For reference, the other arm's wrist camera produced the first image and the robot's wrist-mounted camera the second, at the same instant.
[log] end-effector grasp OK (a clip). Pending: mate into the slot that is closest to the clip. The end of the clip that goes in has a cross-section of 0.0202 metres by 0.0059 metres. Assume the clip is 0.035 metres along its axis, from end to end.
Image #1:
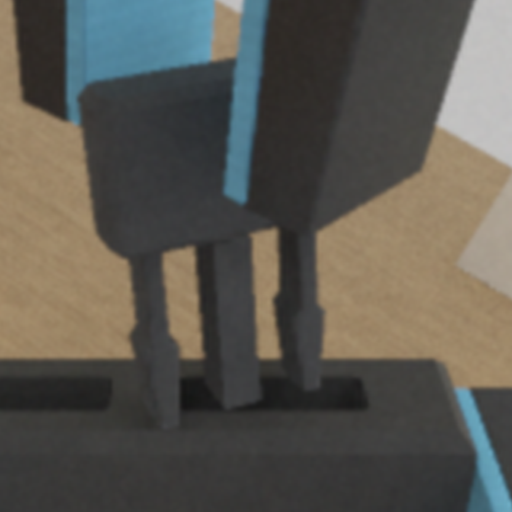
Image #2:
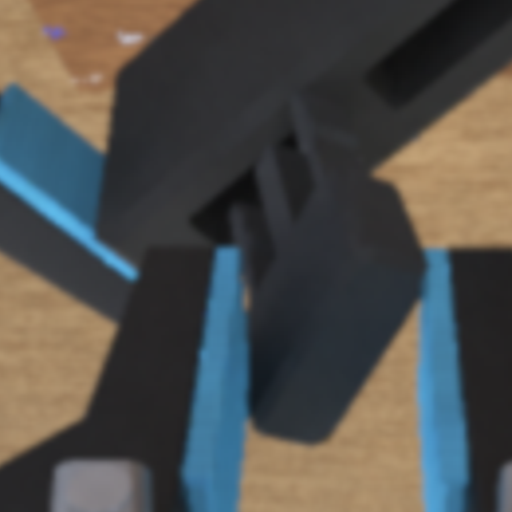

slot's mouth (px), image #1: (271, 393)
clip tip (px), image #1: (232, 395)
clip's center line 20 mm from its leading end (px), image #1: (220, 221)
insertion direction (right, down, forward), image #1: [0.00, 0.83, 0.55]
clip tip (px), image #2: (284, 160)
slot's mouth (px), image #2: (266, 185)
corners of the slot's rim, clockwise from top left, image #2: (184, 221), (312, 115), (350, 149), (223, 251)
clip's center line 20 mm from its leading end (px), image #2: (314, 264)
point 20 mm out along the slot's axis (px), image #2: (272, 291)
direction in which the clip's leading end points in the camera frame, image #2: [-0.20, -0.55, 0.81]
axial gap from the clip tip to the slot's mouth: 0.8 mm
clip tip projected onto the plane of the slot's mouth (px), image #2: (284, 157)
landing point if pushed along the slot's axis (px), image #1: (232, 401)
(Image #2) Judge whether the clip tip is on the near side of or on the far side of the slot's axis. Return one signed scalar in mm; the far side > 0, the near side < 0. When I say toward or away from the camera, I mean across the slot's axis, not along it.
-3.8
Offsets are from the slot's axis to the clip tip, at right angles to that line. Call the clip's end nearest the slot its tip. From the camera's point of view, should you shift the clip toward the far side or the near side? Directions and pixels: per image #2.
The far side
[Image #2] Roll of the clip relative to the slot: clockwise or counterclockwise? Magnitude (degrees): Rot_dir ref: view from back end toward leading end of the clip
21 deg counterclockwise
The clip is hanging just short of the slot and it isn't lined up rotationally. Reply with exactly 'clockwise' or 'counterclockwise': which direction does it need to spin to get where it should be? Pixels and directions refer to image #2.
clockwise
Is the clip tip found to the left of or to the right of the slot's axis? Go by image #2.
right
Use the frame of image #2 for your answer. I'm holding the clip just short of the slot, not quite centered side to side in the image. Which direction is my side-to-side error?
Rightward.
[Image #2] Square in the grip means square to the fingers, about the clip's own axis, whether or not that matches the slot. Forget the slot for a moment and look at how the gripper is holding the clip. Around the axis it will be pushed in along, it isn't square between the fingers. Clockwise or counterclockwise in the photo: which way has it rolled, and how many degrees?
clockwise, 28 degrees
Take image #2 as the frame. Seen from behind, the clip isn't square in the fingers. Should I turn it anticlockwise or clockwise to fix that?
anticlockwise
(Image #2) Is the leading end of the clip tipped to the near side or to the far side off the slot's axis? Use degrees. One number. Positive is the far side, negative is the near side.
0
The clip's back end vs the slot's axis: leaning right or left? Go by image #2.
right
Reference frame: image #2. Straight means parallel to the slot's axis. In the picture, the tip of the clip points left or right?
left
